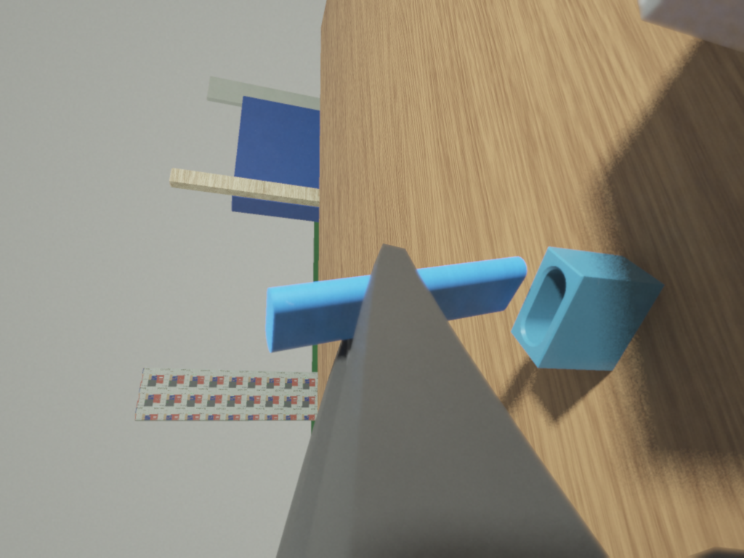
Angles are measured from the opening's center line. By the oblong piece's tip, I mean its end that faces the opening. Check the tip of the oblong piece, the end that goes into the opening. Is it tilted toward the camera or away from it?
Away from it
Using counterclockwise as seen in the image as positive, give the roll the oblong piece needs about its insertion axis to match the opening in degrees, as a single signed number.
15.7
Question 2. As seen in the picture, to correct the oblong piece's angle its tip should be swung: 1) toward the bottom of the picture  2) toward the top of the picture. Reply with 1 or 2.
1
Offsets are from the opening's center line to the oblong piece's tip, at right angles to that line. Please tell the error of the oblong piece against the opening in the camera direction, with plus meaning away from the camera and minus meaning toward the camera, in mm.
+8.8 mm
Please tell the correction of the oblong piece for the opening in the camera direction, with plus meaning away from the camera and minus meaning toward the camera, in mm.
-8.8 mm
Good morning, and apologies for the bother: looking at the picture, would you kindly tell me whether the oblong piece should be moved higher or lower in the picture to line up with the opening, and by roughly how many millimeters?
Lower, by 5.0 mm
